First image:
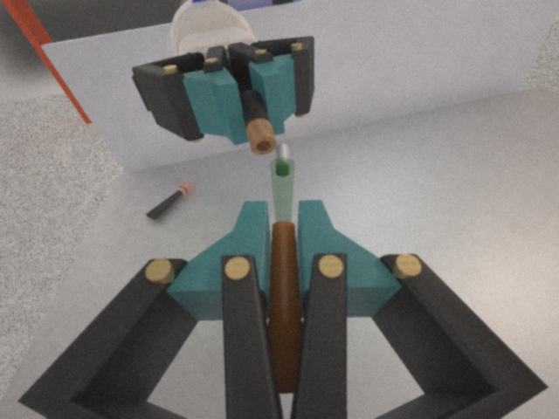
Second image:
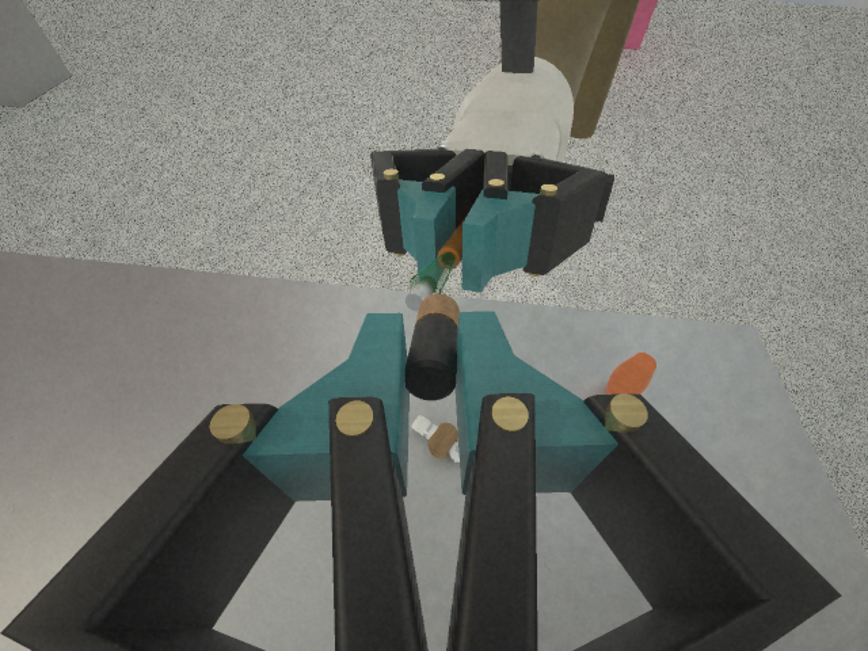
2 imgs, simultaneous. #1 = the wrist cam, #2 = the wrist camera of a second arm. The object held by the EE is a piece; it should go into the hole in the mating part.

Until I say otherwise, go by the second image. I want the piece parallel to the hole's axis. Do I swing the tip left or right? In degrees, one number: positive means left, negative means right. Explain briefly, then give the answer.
Tip at (414, 302)
30 mm back along its center line: (450, 256)
If it were straight, that would be at (426, 253)
The difference has a component of 23.5 px right
At about 3.45 px/mm, that's 23.5 / 3.45 = 6.8 mm
Its back end leans asin(6.8 / 30) = 13° that way, so its tip points left
So: -13
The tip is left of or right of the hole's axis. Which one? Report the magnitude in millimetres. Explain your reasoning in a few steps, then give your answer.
Tip at (414, 302), hole at (439, 311)
Gap along the axis ≈ 2.6 mm
Pushed straight in, it lands at (412, 308)
Its miss has a component of 26.6 px left
Scale that way ≈ 4.57 px/mm
Offset = 26.6 / 4.57 = 5.8 mm
So: Left, 5.8 mm
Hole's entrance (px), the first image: (263, 146)
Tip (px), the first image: (282, 147)
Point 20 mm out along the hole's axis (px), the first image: (277, 195)
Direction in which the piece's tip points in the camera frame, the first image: [-0.02, -0.90, 0.44]
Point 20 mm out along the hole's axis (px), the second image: (444, 273)
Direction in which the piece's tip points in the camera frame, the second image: [-0.28, 0.49, -0.83]
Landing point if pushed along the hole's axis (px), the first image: (280, 141)
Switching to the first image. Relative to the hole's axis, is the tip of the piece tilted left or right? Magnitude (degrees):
Right, 13°
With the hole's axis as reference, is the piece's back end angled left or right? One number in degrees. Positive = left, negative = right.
+13
